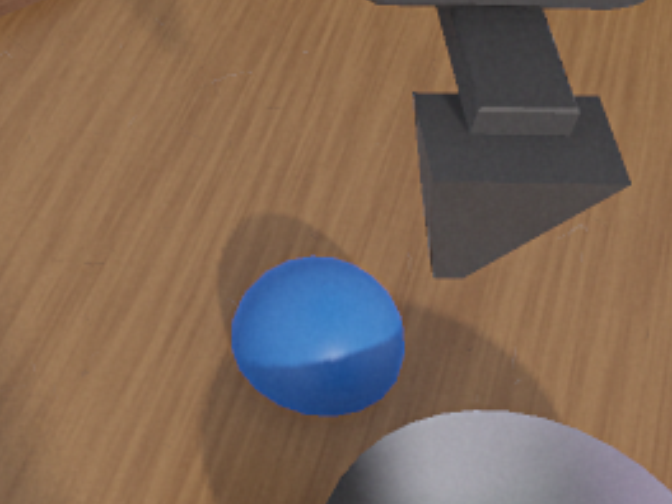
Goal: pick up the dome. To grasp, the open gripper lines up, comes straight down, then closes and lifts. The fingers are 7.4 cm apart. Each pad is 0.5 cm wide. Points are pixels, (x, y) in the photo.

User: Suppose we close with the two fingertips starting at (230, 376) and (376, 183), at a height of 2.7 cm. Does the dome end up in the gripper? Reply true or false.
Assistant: false
